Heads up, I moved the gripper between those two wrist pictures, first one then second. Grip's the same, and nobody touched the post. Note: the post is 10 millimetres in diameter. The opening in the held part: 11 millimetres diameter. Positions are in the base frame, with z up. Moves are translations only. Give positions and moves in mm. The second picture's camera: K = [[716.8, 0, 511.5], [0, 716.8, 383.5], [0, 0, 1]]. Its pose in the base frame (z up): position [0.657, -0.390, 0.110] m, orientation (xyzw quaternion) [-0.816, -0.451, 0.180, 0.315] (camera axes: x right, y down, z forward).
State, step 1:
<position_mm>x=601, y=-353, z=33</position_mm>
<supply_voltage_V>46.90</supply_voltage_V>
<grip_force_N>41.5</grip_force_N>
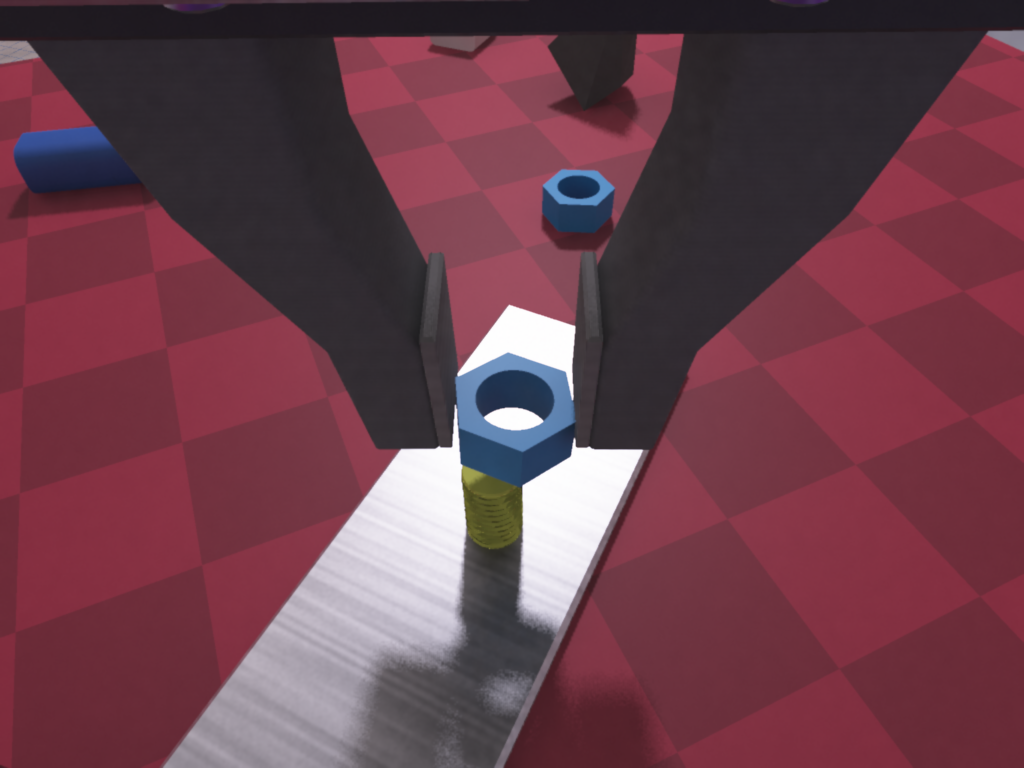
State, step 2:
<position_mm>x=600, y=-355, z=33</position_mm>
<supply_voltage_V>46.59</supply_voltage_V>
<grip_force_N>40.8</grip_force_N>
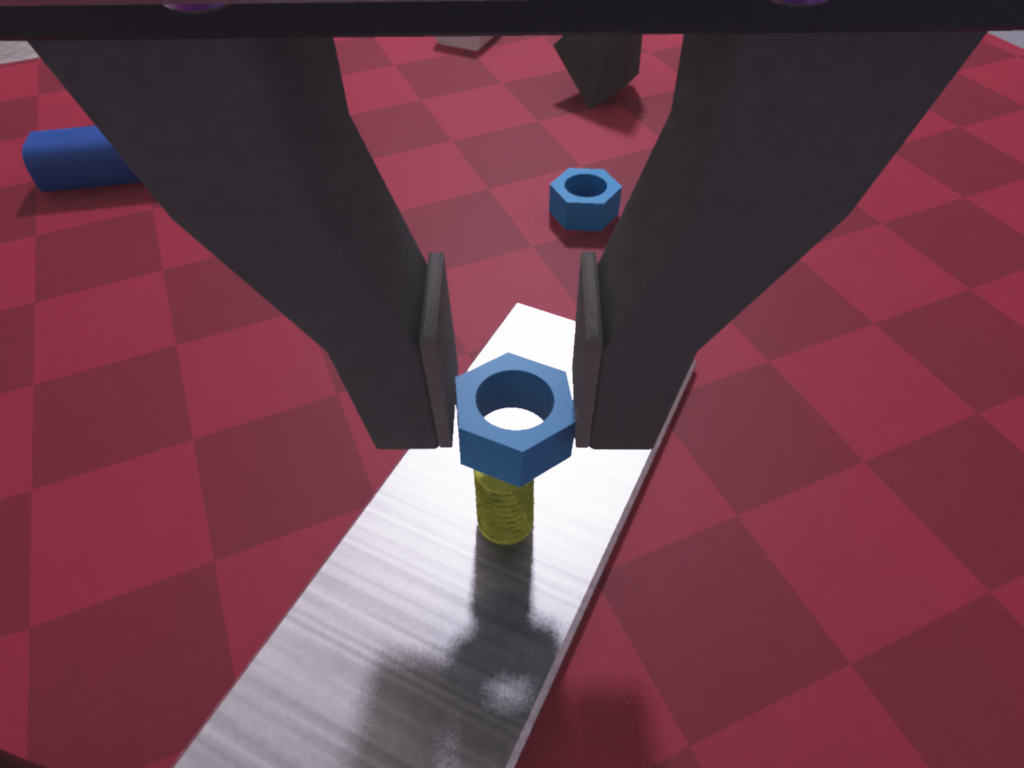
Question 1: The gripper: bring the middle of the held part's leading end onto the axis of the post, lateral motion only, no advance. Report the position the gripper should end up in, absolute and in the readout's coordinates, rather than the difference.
x=599, y=-356, z=33
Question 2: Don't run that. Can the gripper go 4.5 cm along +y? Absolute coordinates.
x=600, y=-310, z=33
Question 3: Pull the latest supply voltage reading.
46.59 V
